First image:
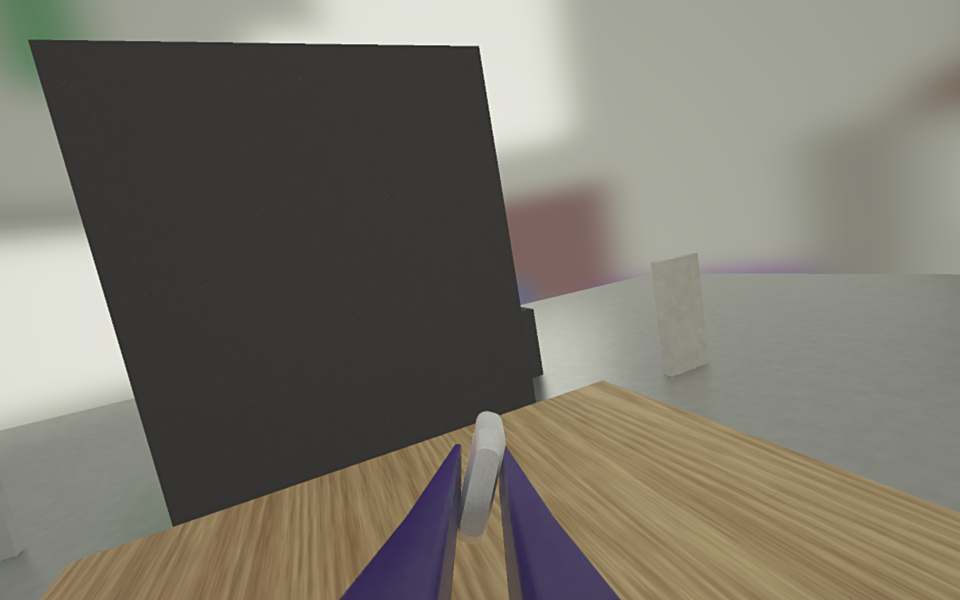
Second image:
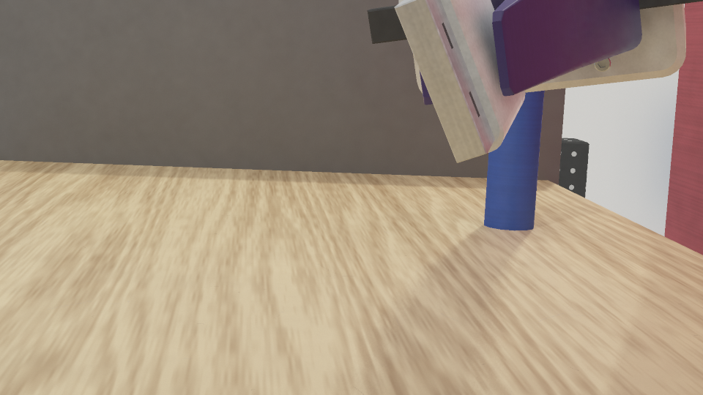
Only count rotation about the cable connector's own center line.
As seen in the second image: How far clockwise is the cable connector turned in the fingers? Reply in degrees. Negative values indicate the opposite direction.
-13
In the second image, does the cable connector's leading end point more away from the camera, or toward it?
toward
